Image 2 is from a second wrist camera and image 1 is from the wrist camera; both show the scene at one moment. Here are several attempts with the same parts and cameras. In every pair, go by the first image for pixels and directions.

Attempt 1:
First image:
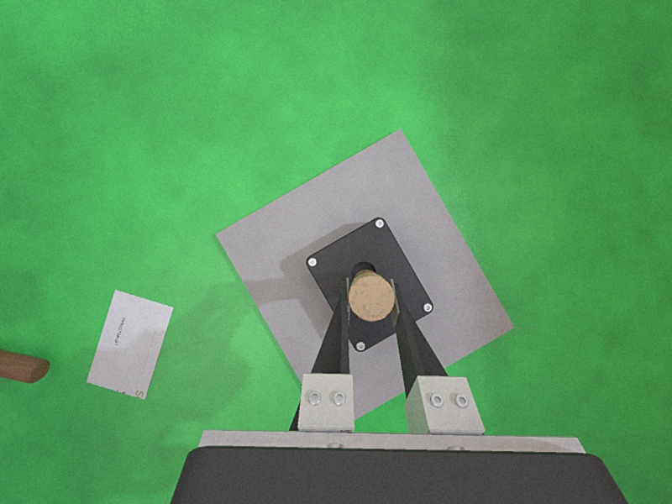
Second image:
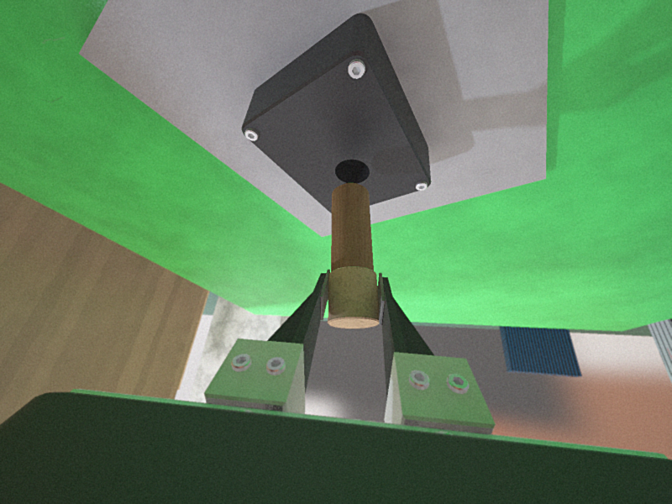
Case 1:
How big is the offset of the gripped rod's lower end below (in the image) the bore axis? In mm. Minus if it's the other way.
5

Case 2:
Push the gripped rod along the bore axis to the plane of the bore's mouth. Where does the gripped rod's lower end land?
(363, 280)

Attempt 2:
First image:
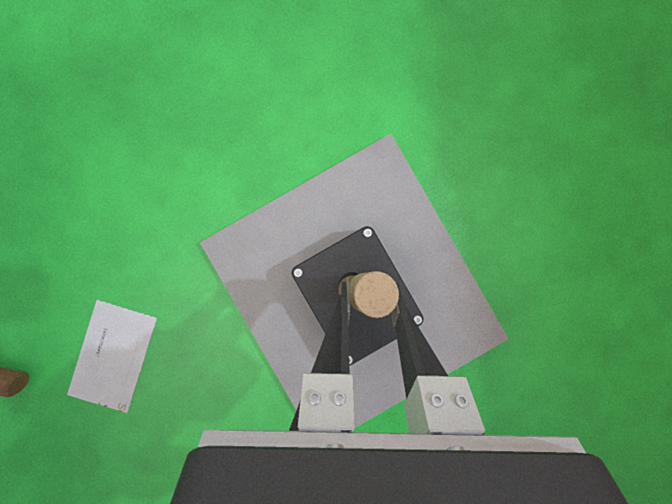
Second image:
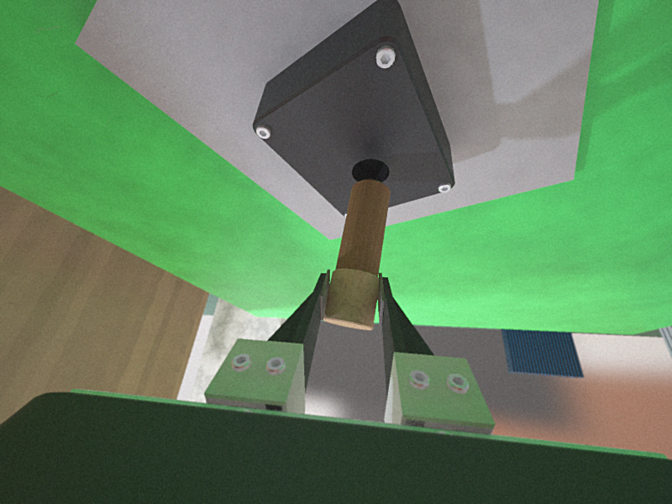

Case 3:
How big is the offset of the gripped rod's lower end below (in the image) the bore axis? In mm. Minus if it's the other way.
2

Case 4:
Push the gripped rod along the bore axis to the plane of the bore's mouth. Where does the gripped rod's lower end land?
(350, 287)

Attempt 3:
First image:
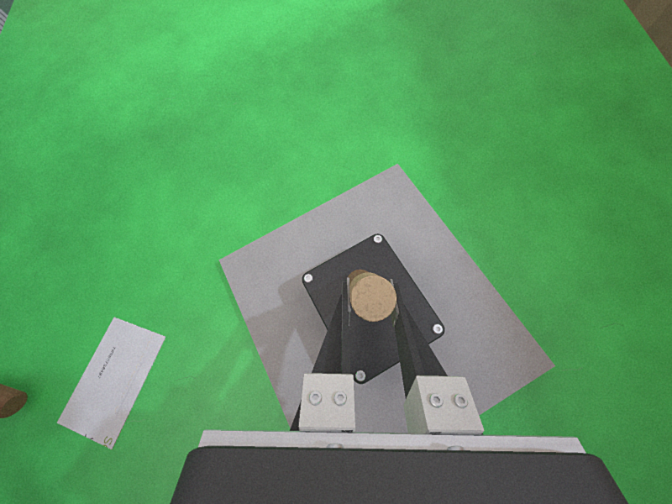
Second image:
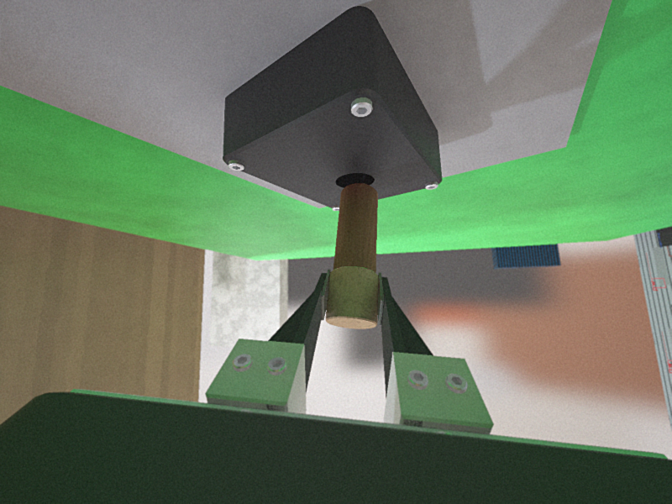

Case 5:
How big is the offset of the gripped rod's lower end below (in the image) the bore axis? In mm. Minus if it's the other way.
-5

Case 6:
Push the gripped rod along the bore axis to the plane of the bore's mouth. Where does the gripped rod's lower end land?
(359, 283)

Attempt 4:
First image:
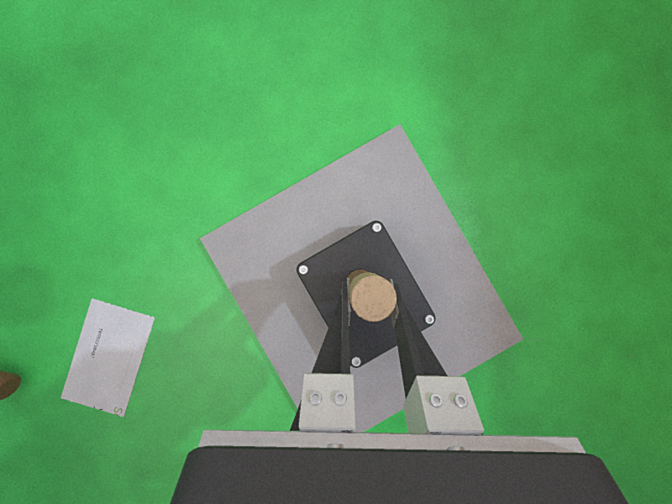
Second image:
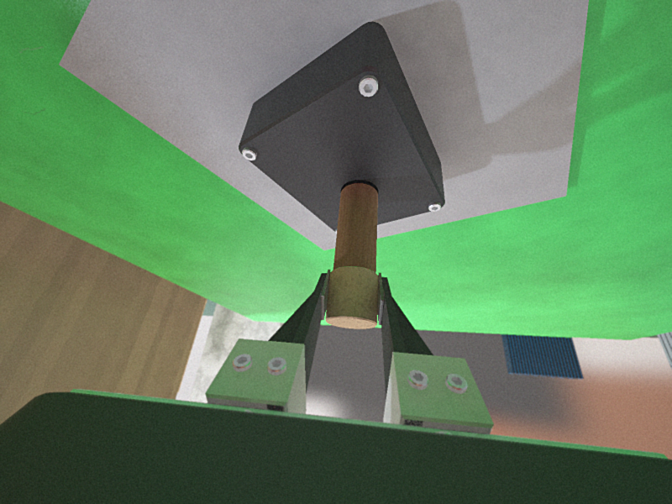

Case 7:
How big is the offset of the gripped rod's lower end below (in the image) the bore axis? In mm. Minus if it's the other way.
0

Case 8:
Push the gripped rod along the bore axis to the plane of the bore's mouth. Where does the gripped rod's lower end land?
(359, 282)
